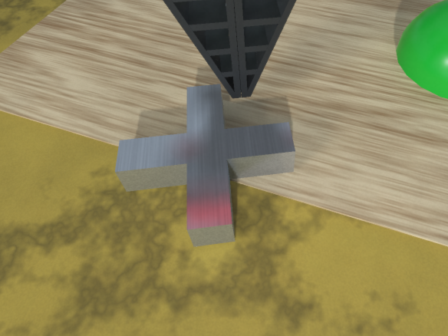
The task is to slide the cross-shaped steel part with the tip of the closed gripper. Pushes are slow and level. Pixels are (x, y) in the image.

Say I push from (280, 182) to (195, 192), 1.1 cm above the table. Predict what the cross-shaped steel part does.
It slides, and turns clockwise by about 25° (seen from above).
